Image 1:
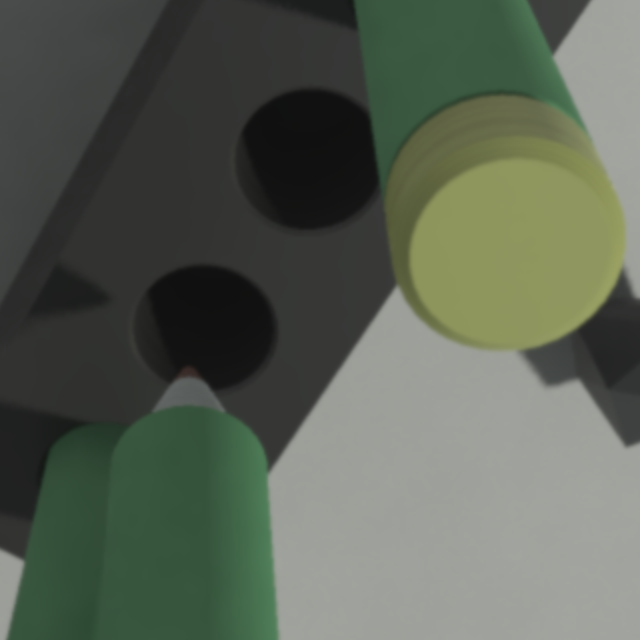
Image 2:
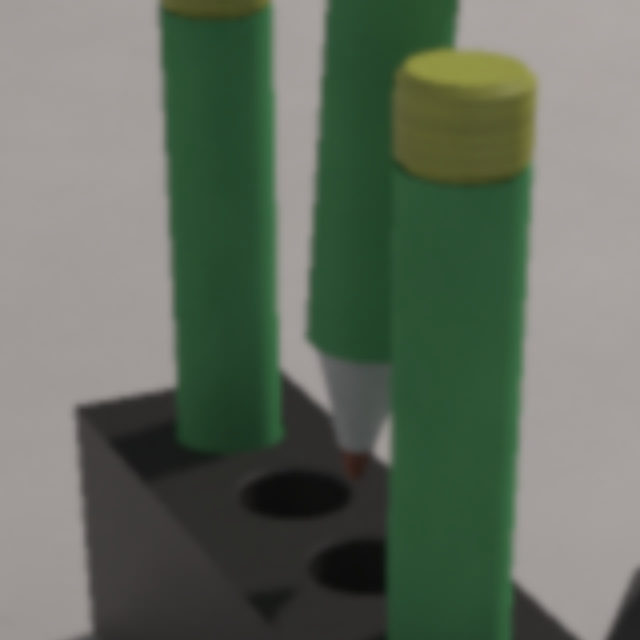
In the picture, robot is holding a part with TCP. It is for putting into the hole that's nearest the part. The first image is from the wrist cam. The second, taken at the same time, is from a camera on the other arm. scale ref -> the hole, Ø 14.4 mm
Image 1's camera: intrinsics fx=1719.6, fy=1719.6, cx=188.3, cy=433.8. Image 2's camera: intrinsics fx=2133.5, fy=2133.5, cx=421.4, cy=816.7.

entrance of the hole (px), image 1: [203, 331]
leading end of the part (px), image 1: [188, 373]
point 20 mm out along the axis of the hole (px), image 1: [194, 427]
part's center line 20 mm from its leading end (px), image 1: [188, 491]
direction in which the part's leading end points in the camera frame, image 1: [0.00, -0.54, 0.84]
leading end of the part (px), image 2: [354, 478]
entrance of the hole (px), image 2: [366, 564]
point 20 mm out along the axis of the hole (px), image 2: [367, 409]
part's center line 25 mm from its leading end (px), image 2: [371, 271]
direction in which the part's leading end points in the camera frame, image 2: [-0.09, 0.82, 0.57]
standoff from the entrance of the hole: 11 mm
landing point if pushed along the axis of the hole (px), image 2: [354, 565]
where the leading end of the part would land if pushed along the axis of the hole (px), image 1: [193, 321]
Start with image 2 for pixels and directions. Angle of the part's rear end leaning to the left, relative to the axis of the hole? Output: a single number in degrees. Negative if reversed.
-4
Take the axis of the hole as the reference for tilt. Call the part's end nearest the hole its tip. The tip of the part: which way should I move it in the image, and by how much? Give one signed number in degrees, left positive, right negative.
-4°
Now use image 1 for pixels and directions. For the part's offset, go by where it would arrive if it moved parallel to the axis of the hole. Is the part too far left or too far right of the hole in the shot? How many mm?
Left, 1 mm
